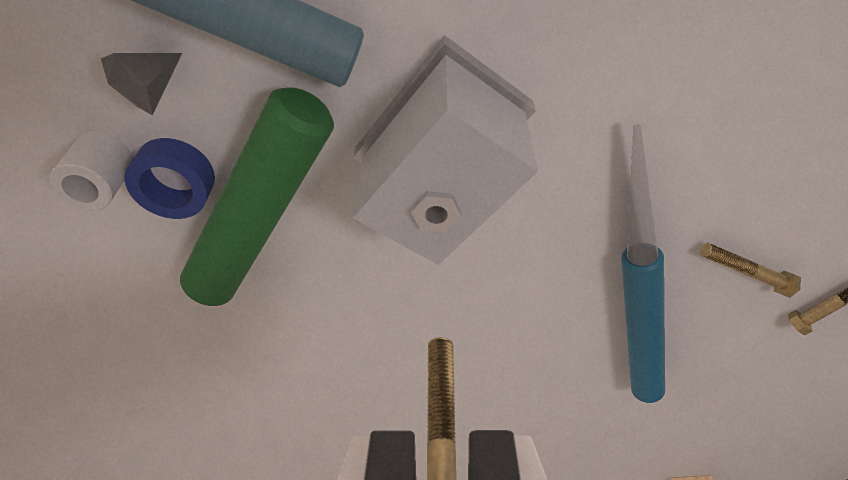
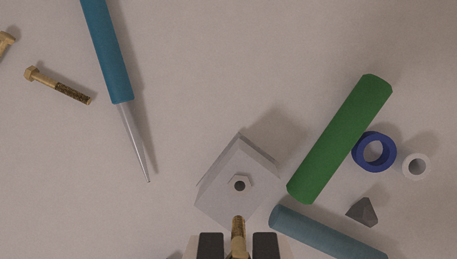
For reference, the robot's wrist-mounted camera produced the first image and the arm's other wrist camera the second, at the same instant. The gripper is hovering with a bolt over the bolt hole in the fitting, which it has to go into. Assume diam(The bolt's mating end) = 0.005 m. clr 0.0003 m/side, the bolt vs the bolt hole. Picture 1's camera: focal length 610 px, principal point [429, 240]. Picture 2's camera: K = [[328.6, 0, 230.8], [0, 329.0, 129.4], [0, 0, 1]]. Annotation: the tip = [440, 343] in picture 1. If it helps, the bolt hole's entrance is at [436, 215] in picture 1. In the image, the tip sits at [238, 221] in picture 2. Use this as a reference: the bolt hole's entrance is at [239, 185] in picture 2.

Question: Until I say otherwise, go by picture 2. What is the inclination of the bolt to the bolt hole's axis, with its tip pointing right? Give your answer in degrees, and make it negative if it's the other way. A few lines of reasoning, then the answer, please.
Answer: Tip at [238, 221]
20 mm back along its center line: [238, 243]
If it were straight, that would be at [238, 249]
The difference has a component of 0.1 px left
At about 3.13 px/mm, that's 0.1 / 3.13 = 0.0 mm
Its rear end leans asin(0.0 / 20) = 0° that way
Answer: 0

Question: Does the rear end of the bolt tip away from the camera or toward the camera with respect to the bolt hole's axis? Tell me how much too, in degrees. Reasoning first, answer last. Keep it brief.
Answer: If it were straight, the bolt would be seen about 25° from end-on
It's seen about 20° from end-on
Its rear end leans 25 - 20 = 5° toward the camera, so its tip points away from the camera
Answer: toward, 5 degrees

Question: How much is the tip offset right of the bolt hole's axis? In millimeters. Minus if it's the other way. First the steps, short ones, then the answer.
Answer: Tip at [238, 221], bolt hole at [239, 185]
Gap along the axis ≈ 39.2 mm
Pushed straight in, it lands at [238, 186]
Its miss has a component of 1.7 px left
Scale that way ≈ 2.01 px/mm
Offset = 1.7 / 2.01 = 0.8 mm
Answer: -0.8
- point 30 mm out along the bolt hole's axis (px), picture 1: [436, 308]
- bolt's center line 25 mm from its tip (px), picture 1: [441, 472]
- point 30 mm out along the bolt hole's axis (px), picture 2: [240, 210]
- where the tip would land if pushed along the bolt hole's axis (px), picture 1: [439, 214]
